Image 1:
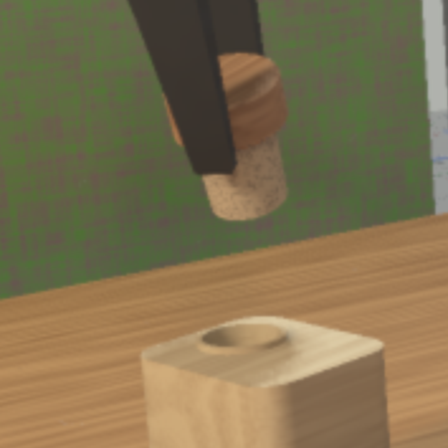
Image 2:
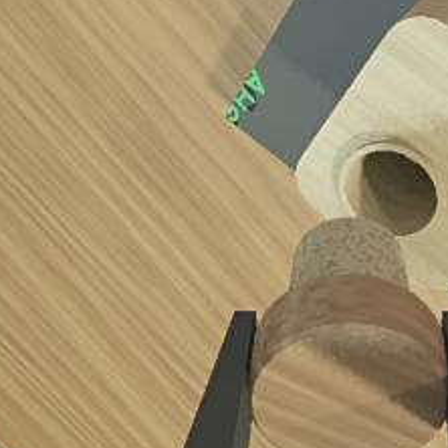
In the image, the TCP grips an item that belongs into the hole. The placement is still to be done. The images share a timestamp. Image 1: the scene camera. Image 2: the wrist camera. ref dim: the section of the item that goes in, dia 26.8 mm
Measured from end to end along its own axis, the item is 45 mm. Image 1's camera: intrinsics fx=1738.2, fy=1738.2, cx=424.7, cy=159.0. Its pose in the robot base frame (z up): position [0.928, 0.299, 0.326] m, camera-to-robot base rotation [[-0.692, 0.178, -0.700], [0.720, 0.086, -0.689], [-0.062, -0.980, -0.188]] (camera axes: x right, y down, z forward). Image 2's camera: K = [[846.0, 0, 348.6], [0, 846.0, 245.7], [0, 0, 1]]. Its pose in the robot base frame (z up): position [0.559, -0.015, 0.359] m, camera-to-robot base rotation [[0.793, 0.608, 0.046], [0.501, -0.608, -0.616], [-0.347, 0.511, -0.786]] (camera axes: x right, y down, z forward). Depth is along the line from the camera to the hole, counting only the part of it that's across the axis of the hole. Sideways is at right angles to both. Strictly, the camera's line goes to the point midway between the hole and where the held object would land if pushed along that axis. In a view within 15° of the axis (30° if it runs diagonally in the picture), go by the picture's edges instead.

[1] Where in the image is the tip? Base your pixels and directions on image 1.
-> (249, 199)

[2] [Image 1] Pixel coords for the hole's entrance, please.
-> (241, 334)

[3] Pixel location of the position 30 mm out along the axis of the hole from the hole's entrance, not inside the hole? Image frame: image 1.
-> (234, 248)

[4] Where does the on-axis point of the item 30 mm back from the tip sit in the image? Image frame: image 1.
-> (230, 120)

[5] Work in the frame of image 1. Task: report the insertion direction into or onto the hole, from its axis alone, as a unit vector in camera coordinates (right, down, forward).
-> [0.06, 0.98, 0.19]

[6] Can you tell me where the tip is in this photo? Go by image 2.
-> (349, 263)

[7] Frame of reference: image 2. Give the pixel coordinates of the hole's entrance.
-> (390, 194)

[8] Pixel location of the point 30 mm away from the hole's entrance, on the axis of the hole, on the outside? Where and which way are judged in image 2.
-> (353, 249)

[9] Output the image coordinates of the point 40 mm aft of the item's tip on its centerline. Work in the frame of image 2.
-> (349, 387)

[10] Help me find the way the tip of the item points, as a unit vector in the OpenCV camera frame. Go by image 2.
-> [0.00, -0.57, 0.82]

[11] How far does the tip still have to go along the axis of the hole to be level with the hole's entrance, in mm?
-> 48.1 mm

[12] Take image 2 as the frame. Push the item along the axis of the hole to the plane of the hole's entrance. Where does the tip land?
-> (410, 170)

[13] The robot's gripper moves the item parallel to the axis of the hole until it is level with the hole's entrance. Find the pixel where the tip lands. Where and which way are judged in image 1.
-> (261, 339)

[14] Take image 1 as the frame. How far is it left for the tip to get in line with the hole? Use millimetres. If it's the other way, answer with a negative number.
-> 6.4

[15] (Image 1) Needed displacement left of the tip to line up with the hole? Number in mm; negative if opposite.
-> 6.4

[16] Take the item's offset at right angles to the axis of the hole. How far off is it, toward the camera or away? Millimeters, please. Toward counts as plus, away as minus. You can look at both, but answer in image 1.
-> +7.9 mm

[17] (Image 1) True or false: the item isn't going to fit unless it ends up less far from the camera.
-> False

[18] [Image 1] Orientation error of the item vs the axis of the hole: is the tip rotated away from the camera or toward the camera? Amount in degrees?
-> Away, 19°

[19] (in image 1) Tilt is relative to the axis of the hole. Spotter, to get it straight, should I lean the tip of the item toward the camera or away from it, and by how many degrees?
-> Toward the camera, 19°

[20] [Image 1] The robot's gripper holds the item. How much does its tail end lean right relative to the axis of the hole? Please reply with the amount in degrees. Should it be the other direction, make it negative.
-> -8

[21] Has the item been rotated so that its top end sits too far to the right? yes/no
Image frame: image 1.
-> no

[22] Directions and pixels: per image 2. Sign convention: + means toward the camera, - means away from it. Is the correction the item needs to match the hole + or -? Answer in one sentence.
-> The correction is -.

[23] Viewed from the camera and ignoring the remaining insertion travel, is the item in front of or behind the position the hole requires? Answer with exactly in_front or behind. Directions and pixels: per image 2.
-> in_front
